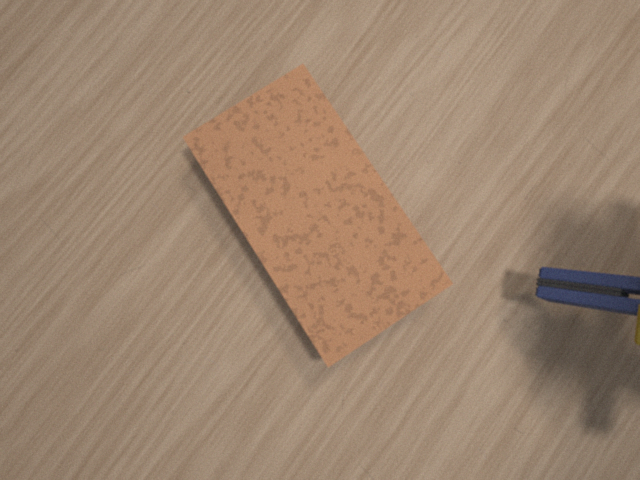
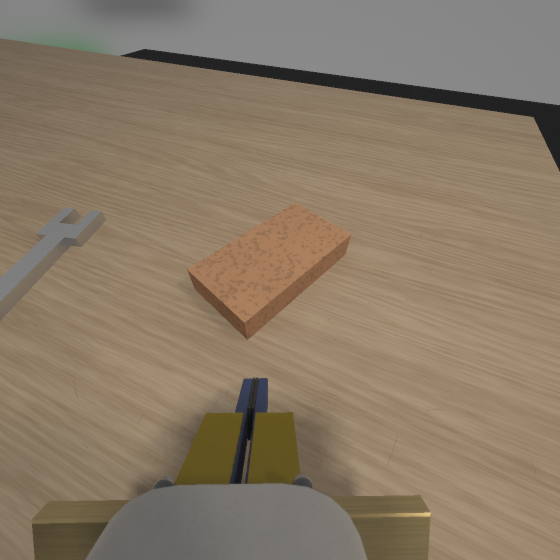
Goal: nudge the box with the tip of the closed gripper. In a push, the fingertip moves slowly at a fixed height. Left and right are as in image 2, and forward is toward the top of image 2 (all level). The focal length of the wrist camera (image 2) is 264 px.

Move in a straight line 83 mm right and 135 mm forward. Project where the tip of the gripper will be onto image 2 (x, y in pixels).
(360, 229)

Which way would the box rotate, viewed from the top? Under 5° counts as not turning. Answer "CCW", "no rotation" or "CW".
no rotation
